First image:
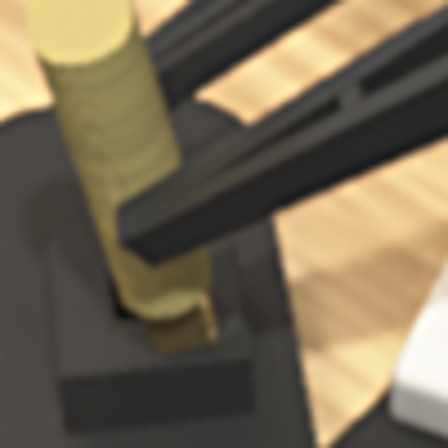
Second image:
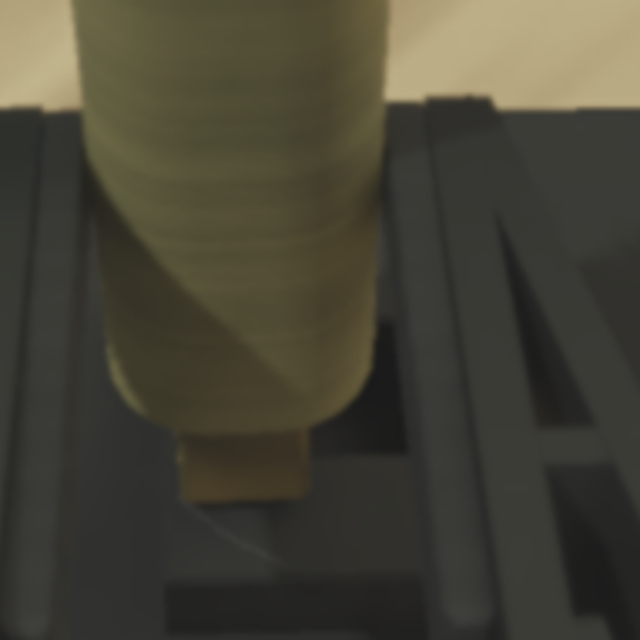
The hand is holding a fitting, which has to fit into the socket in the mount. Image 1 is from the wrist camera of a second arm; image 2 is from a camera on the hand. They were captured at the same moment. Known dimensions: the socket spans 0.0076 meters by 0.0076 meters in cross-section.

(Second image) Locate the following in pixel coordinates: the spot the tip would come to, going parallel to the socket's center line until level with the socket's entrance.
(242, 450)

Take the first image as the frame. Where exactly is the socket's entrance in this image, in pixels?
(146, 291)

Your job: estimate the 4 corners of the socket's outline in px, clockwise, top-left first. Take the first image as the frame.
(109, 269), (176, 262), (183, 313), (116, 320)

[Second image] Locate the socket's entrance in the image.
(360, 386)

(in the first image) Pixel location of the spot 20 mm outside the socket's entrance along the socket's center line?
(138, 169)

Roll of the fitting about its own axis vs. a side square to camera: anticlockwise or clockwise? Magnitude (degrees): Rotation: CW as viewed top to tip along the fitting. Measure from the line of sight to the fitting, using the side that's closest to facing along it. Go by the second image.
anticlockwise, 1°

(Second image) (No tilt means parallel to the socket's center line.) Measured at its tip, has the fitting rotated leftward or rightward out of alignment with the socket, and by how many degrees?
Rightward, 2°

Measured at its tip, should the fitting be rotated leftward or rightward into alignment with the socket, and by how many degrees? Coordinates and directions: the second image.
Leftward, 2°

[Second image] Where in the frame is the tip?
(242, 446)

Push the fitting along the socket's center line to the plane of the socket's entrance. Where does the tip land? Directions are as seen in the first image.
(183, 331)

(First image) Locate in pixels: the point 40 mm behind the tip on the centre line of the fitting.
(102, 84)

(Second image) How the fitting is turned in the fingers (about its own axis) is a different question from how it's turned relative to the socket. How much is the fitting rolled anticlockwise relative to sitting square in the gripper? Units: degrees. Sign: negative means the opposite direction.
+1

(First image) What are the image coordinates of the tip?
(183, 327)

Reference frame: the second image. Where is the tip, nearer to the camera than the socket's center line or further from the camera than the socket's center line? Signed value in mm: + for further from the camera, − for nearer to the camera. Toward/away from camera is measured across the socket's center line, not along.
-4.2

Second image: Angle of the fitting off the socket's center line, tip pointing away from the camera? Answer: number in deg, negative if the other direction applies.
-10

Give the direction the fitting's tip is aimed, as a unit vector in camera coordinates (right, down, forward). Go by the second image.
[0.00, 0.53, 0.85]

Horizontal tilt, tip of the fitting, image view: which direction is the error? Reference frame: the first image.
Right

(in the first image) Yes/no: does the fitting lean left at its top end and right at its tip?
yes

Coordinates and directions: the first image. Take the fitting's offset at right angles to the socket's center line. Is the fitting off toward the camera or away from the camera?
toward the camera

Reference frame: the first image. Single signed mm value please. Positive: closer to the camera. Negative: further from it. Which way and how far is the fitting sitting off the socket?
6.2

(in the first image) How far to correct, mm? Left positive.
3.9 mm

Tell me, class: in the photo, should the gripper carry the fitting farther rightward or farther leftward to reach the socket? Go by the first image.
It should carry it farther leftward.
